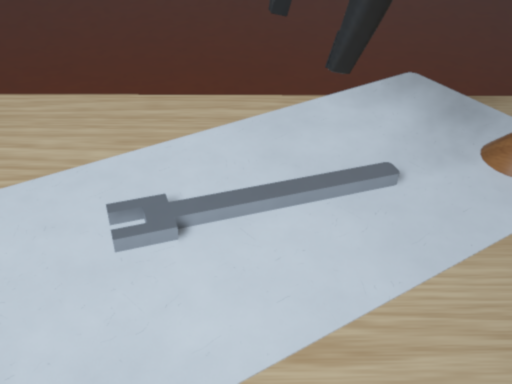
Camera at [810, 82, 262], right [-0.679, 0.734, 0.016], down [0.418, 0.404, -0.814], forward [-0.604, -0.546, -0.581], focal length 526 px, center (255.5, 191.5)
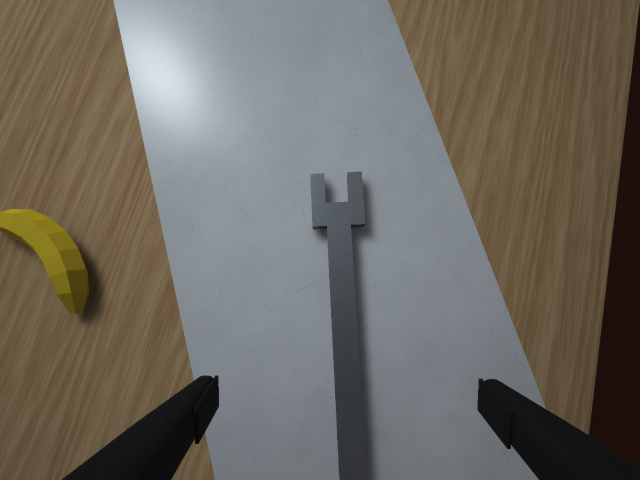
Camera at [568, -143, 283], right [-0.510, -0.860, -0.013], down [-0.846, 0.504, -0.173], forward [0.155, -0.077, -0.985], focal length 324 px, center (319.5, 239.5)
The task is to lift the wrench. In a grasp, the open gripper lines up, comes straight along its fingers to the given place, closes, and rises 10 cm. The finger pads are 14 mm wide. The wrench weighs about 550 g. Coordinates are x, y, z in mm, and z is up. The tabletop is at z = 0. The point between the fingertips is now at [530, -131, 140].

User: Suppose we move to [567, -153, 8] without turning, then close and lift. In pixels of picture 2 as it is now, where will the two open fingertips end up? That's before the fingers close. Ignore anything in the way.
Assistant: [272, 290] and [399, 291]

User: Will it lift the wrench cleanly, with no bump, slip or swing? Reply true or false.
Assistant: true

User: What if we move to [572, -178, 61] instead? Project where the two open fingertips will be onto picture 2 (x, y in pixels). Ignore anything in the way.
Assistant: [288, 263] and [444, 265]

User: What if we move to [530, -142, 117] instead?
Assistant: [254, 365] and [474, 367]
